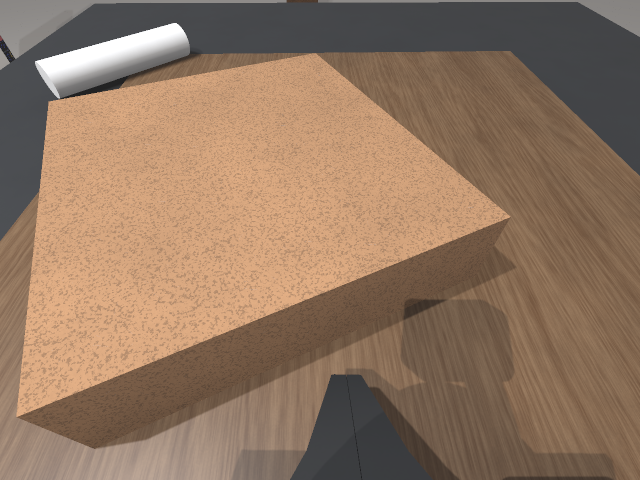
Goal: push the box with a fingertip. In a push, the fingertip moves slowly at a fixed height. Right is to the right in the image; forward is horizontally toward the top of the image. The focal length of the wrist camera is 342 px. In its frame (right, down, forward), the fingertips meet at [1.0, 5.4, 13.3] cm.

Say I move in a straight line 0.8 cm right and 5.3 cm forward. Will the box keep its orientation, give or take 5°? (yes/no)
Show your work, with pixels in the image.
The push goes from [345, 378] to [355, 269].
In the image, it goes mostly up.
The center of mass is at [243, 181]. Projected to the push's height, it's at [245, 187].
The push's line passes right of the center of mass.
Pushing up, right of the center of mass, turns it counterclockwise.
Answer: no
